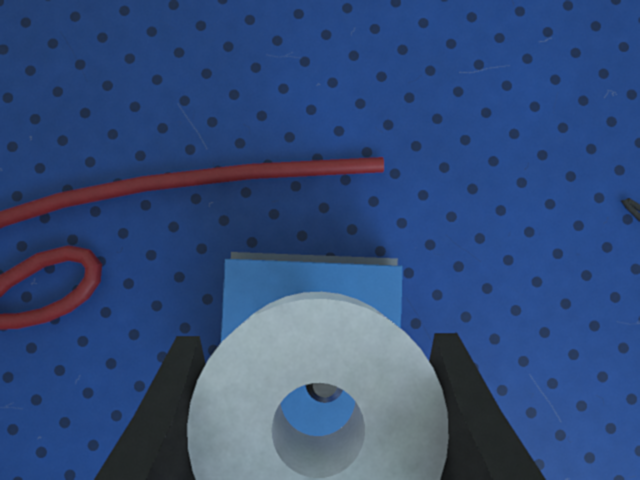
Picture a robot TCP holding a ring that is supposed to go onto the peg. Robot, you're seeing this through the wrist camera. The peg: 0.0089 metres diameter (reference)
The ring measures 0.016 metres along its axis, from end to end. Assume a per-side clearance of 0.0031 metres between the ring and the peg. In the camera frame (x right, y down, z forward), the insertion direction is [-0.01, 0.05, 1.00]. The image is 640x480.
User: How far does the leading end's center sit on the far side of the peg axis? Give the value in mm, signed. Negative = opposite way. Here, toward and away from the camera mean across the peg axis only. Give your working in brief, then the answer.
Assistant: Leading end at [317, 397], peg at [325, 385]
Gap along the axis ≈ 9.7 mm
Pushed straight on, it lands at [317, 383]
Its miss has a component of 1.8 px closer to the camera
Scale that way ≈ 4.57 px/mm
Offset = 1.8 / 4.57 = 0.4 mm
Answer: -0.4
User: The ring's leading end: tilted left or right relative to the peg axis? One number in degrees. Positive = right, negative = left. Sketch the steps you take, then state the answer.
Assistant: Leading end at [317, 397]
10 mm back along its center line: [318, 415]
If it were straight, that would be at [318, 415]
The difference has a component of 0.1 px right
At about 5.68 px/mm, that's 0.1 / 5.68 = 0.0 mm
Its tail end leans asin(0.0 / 10) = 0° that way
Answer: 0
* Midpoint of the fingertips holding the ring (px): [317, 377]
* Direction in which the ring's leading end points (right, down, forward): [-0.01, 0.05, 1.00]
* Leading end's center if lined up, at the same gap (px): [326, 399]
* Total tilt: 0 degrees
